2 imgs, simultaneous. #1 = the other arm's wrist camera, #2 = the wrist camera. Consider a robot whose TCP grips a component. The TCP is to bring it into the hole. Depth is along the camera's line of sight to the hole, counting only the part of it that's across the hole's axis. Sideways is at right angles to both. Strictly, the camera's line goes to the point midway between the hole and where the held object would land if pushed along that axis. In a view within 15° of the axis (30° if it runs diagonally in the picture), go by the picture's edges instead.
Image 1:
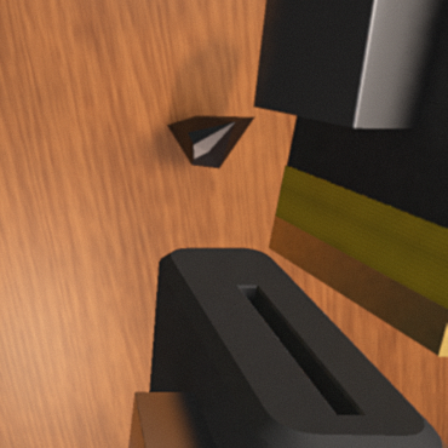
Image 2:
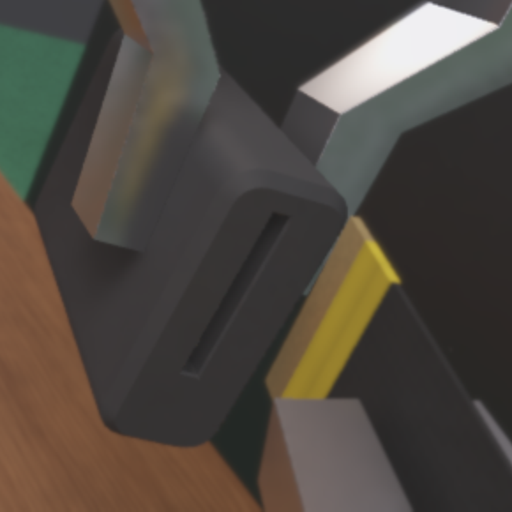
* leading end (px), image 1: x=342, y=292
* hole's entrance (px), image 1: x=290, y=339
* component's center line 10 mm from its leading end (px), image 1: x=364, y=195
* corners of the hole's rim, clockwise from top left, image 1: x=239, y=286, x=256, y=286, x=361, y=413, x=337, y=412
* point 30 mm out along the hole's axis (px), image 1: x=329, y=85
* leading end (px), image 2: x=309, y=303
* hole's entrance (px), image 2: x=234, y=298
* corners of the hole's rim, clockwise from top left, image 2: x=274, y=214, x=290, y=218, x=198, y=376, x=182, y=372
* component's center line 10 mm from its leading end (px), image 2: x=342, y=373
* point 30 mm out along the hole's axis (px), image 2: x=359, y=504
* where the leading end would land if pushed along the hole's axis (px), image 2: x=267, y=244
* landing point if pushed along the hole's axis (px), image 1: x=325, y=385
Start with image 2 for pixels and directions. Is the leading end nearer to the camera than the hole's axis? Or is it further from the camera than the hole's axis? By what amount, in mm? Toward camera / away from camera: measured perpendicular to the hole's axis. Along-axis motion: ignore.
4.7 mm nearer
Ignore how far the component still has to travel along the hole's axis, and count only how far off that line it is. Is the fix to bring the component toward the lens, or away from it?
Away from the lens, 4.7 mm.
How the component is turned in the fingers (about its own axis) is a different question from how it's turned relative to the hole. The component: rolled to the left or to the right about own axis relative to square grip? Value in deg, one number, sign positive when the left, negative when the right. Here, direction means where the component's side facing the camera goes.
-14
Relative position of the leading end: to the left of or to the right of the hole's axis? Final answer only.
right
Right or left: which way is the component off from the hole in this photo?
It's off to the right.
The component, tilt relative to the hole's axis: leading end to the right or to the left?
right
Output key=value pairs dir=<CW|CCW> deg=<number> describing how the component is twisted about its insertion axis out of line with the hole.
dir=CCW deg=8
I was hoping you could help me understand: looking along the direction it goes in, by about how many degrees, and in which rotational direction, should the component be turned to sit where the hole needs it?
8° clockwise
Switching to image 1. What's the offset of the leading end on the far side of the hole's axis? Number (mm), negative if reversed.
-7.2
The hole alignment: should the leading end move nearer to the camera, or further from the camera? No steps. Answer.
further
